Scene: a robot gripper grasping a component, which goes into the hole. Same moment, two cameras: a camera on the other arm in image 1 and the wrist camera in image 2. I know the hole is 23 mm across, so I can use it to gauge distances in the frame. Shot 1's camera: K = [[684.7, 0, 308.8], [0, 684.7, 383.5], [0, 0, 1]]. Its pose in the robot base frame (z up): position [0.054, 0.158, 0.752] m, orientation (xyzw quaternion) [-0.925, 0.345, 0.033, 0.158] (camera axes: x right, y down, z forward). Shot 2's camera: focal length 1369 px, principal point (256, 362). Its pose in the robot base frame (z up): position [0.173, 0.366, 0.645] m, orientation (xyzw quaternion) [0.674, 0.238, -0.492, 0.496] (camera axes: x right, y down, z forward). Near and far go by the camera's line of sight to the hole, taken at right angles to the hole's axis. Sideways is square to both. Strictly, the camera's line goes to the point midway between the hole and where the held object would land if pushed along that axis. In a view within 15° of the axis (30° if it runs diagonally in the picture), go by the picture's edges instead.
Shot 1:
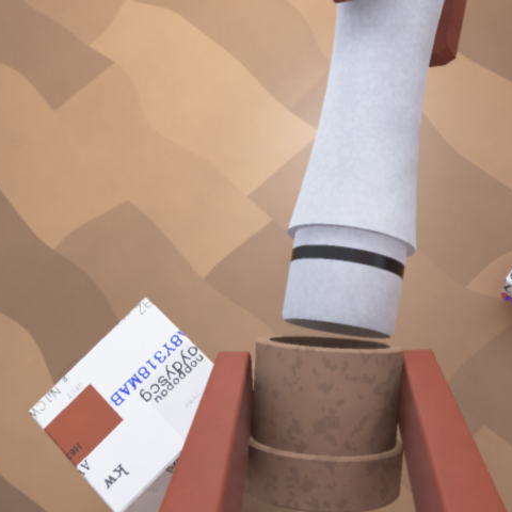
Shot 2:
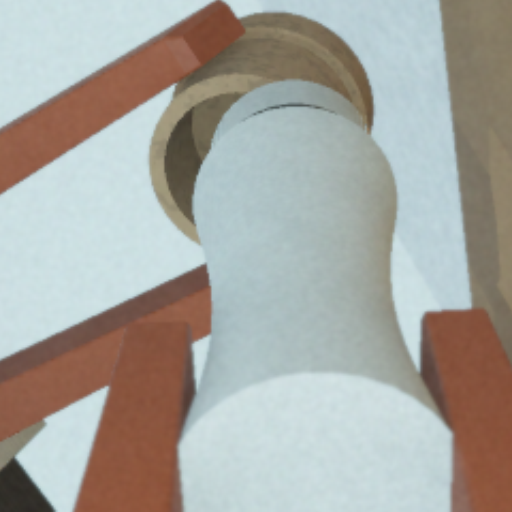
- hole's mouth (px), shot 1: (329, 342)
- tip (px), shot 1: (337, 328)
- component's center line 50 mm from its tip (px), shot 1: (376, 83)
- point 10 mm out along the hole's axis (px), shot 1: (333, 289)
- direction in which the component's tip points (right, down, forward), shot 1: [-0.16, 0.99, -0.01]
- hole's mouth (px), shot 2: (243, 171)
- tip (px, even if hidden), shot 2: (292, 157)
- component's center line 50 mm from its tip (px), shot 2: (303, 320)
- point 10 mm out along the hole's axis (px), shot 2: (229, 197)
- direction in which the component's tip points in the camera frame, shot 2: [0.00, -0.48, 0.88]
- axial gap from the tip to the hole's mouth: 2.2 mm
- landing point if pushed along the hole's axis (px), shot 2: (294, 152)
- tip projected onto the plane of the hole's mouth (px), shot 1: (336, 339)
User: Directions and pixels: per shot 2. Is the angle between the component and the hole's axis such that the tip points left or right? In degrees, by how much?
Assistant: left, 9°
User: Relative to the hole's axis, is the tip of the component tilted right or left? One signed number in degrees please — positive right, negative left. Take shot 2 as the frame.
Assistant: -9
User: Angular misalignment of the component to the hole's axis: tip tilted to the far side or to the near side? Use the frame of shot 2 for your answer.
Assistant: far side
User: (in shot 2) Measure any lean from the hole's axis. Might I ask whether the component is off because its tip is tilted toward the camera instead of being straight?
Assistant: No
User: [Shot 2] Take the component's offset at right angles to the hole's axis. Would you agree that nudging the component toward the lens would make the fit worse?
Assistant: Yes
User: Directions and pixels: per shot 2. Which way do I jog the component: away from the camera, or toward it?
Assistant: away
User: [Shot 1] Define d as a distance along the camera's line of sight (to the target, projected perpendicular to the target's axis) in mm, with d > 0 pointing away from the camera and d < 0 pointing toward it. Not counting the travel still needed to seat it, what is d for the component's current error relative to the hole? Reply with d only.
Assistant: 7.9
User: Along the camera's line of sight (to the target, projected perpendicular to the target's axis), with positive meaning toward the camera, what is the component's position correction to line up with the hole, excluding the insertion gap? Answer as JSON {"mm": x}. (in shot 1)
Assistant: {"mm": 7.9}
